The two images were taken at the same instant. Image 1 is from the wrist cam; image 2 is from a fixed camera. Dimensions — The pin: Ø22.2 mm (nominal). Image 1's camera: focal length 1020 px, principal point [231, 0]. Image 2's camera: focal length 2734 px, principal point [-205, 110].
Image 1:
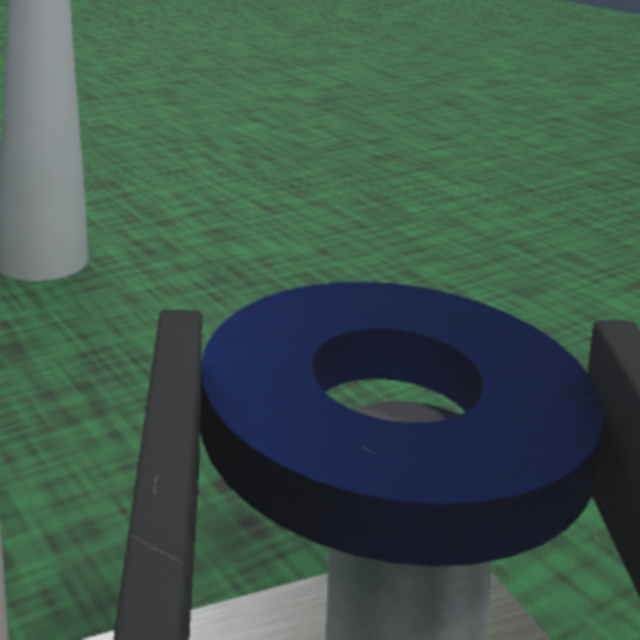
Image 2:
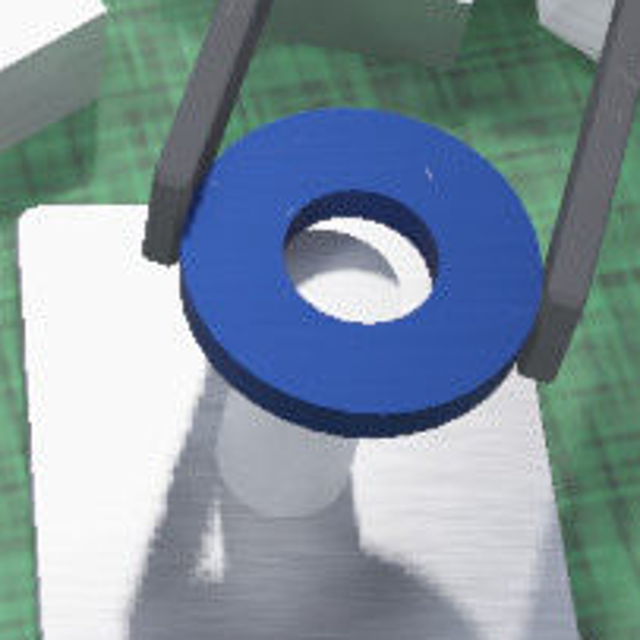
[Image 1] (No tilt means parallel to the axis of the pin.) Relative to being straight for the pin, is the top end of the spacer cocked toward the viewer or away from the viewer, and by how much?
Toward the viewer, 2°

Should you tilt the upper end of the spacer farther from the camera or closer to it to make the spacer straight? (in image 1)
farther

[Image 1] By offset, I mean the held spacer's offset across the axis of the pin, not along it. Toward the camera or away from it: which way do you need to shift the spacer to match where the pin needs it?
Away

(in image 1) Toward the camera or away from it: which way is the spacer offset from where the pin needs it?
Toward

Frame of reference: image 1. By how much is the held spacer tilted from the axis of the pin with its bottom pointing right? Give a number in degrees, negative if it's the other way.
-1

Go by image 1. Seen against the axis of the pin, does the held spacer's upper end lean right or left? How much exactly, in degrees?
1 degree right
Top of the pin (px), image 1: [414, 445]
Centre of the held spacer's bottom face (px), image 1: [392, 426]
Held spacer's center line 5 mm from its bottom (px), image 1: [394, 392]
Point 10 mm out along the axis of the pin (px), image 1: [418, 377]
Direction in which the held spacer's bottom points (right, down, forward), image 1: [-0.03, 0.98, 0.19]
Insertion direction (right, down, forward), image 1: [-0.02, 0.99, 0.16]
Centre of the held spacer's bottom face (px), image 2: [353, 283]
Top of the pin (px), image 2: [327, 293]
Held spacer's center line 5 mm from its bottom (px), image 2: [358, 265]
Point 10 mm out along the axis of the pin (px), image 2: [335, 260]
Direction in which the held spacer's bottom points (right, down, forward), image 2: [0.04, 0.56, 0.83]
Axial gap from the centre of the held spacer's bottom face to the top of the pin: 0.3 cm
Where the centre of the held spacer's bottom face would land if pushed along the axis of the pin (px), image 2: [350, 294]
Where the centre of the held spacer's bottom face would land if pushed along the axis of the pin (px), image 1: [391, 449]
